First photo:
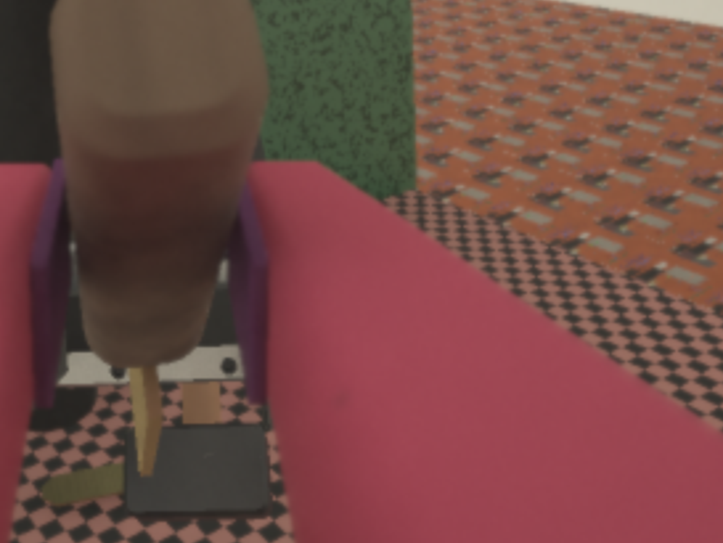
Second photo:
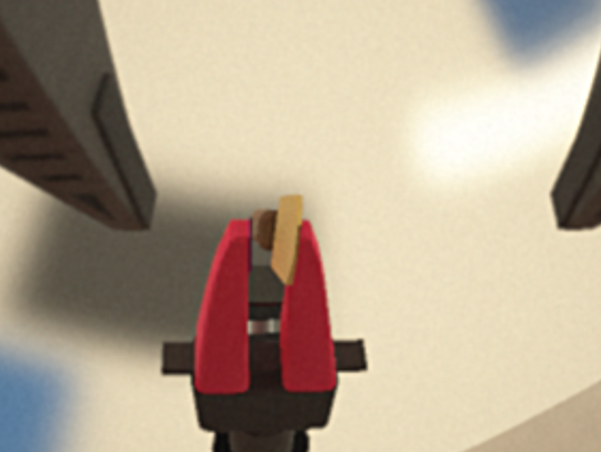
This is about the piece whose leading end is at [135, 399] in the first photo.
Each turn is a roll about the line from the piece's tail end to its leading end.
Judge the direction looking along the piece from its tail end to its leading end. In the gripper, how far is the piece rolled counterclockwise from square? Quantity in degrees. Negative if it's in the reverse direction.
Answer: 6.9
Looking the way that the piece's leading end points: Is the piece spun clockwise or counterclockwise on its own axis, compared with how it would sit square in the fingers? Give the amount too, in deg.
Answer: 6.9° counterclockwise
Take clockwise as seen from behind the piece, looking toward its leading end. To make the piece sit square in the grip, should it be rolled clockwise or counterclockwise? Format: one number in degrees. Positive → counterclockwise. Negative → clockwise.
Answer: -6.9
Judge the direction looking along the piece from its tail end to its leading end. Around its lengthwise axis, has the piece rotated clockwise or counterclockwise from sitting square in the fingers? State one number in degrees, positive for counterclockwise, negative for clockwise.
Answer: 6.9
